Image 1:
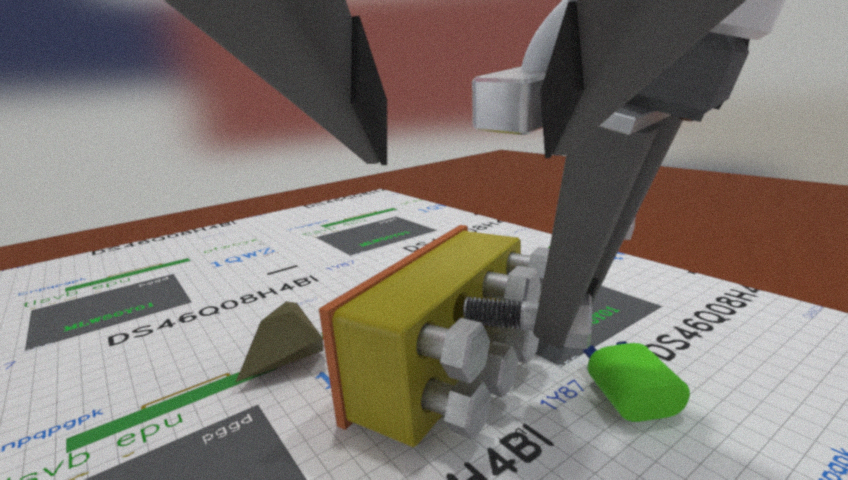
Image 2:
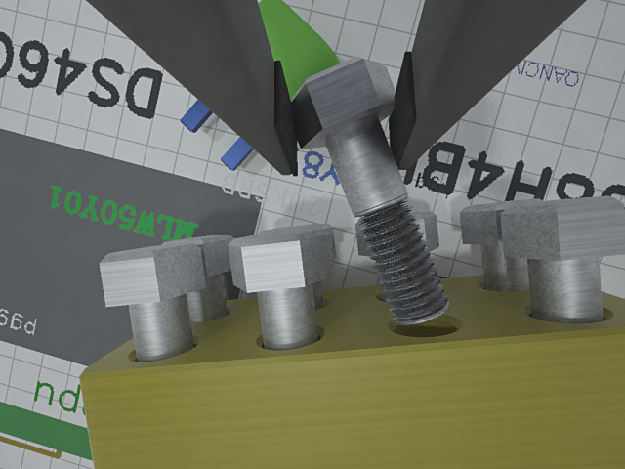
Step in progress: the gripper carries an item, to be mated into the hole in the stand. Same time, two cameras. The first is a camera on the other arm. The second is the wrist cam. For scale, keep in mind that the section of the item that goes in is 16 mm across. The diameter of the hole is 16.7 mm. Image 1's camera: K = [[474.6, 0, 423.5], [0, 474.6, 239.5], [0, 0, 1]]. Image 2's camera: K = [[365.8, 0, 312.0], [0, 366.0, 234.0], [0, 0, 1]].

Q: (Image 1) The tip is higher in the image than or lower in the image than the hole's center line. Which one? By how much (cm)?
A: 0.0 cm
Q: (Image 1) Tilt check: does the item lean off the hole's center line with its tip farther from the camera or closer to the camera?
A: closer
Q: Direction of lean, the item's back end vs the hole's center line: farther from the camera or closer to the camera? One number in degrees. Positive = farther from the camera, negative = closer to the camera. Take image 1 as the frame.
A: +13
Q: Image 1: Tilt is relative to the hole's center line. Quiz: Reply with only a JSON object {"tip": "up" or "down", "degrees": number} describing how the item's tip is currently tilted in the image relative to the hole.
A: {"tip": "down", "degrees": 7}
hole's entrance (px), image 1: (461, 309)
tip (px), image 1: (466, 310)
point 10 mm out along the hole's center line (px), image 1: (477, 312)
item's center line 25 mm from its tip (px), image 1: (510, 314)
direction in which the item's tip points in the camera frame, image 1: [-0.95, -0.04, 0.30]
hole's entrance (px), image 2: (423, 324)
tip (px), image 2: (422, 313)
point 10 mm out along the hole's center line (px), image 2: (420, 288)
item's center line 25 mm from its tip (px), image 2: (389, 228)
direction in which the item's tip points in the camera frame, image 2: [0.37, 0.93, 0.04]
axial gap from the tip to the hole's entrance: 0.3 cm
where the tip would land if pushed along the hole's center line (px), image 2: (423, 323)
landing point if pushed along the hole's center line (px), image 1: (461, 309)
